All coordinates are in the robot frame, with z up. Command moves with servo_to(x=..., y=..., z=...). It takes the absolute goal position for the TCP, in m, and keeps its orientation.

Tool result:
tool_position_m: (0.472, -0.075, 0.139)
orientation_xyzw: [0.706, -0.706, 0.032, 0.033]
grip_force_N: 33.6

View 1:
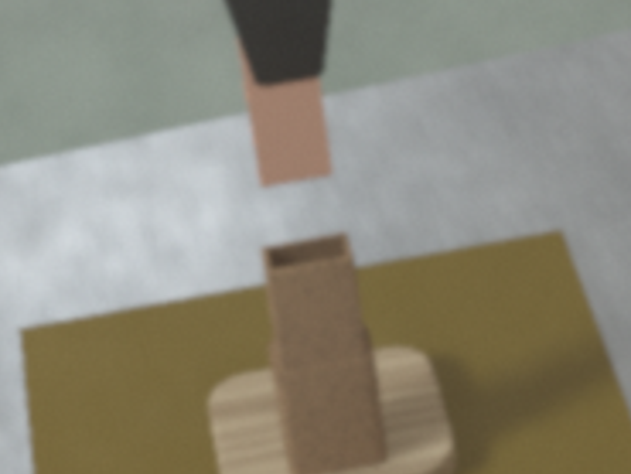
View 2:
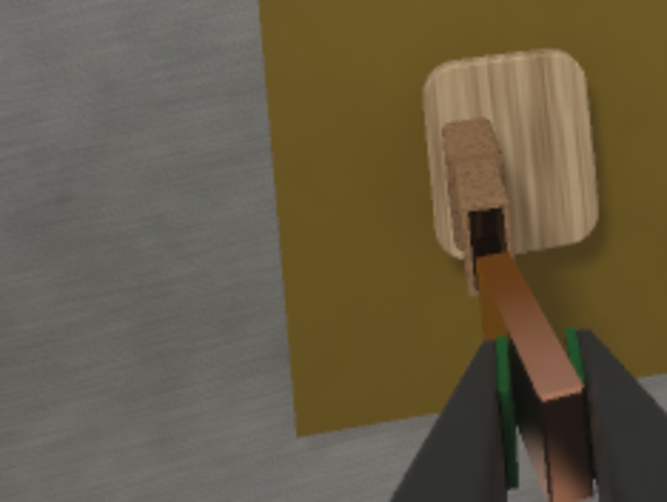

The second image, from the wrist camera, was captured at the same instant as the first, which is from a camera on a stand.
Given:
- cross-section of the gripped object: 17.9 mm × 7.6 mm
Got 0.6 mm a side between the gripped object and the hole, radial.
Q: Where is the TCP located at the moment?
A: (0.472, -0.075, 0.139)
